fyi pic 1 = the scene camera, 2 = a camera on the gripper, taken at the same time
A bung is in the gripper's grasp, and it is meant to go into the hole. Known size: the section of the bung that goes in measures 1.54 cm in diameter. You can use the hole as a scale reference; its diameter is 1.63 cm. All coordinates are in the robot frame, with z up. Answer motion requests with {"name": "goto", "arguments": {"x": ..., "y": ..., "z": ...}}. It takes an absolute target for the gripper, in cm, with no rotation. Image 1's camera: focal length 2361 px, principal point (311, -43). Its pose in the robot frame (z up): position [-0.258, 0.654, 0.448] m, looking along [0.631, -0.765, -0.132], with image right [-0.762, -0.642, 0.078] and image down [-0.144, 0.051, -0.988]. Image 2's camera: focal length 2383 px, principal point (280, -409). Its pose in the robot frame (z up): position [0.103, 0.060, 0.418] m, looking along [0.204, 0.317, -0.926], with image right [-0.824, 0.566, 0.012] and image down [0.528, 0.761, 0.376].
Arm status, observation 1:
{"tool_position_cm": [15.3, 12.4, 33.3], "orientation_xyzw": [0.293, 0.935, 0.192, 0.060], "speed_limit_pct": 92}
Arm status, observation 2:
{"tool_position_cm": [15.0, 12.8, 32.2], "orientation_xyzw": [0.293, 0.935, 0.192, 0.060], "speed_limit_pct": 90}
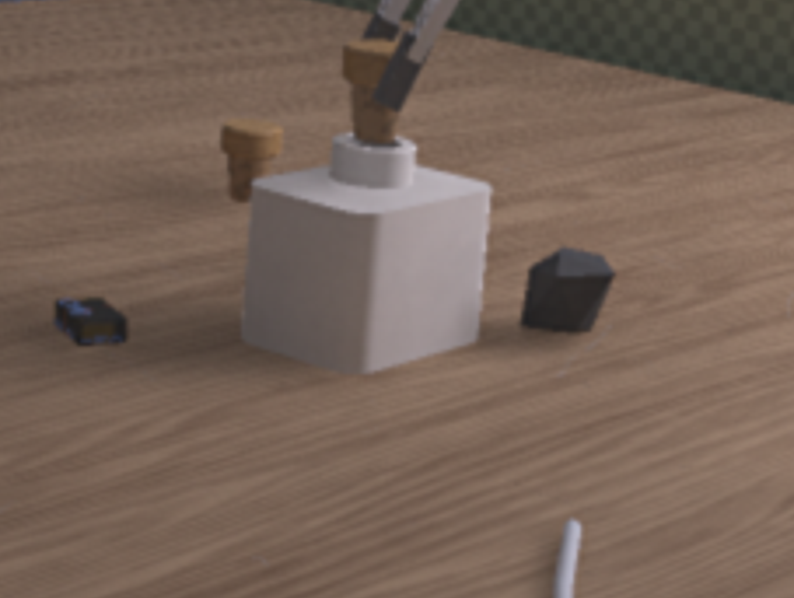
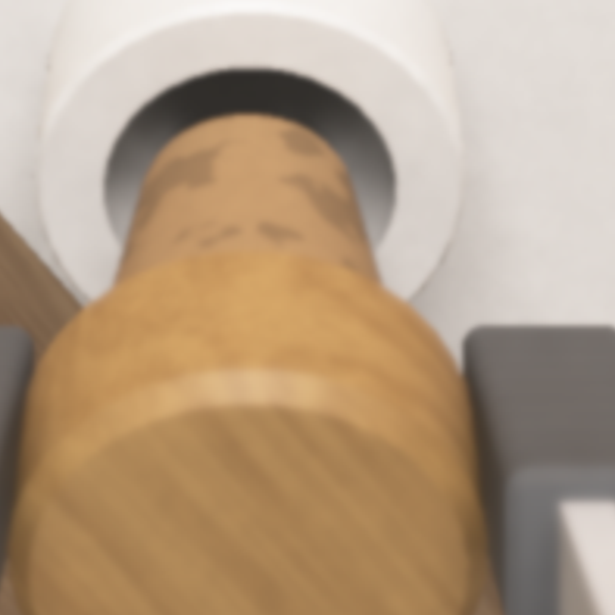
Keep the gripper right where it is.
{"name": "goto", "arguments": {"x": 15.0, "y": 12.8, "z": 32.2}}
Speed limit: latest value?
90%
